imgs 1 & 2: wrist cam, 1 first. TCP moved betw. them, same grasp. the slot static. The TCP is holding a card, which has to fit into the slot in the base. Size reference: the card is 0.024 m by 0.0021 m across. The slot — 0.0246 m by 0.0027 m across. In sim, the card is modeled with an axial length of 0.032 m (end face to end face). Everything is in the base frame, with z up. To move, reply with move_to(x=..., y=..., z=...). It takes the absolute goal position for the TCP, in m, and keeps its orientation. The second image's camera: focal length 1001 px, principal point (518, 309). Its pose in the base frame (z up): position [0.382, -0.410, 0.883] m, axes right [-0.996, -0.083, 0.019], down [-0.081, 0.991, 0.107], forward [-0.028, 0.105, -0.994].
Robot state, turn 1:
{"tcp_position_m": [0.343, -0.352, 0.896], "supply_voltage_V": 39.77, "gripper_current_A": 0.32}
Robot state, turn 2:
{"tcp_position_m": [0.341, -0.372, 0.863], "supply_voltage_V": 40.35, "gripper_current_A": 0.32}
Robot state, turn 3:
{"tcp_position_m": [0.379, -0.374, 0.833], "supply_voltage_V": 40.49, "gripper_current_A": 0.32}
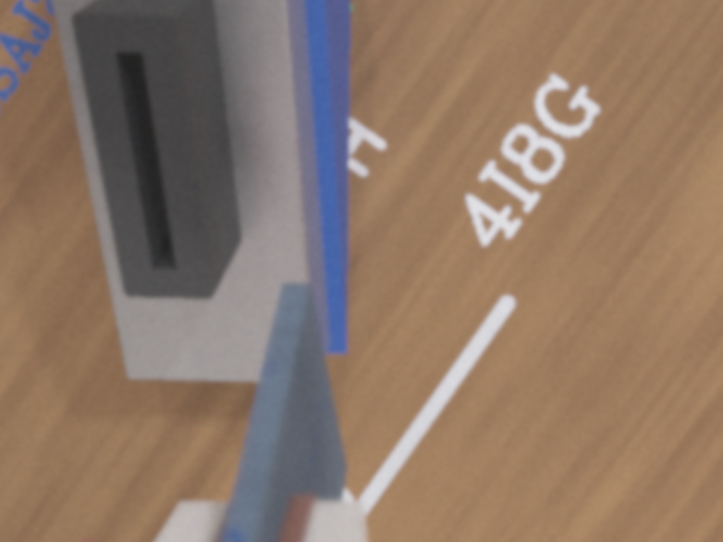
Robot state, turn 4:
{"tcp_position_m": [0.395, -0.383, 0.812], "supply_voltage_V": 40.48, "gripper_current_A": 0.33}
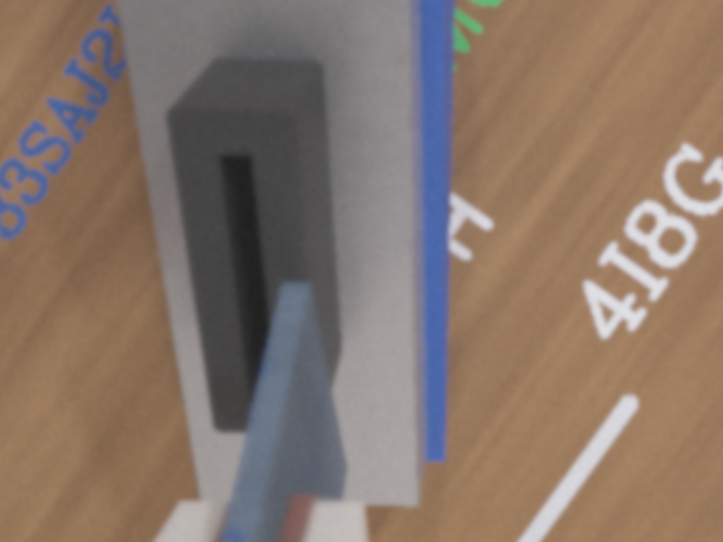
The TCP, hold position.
move_to(x=0.395, y=-0.383, z=0.812)
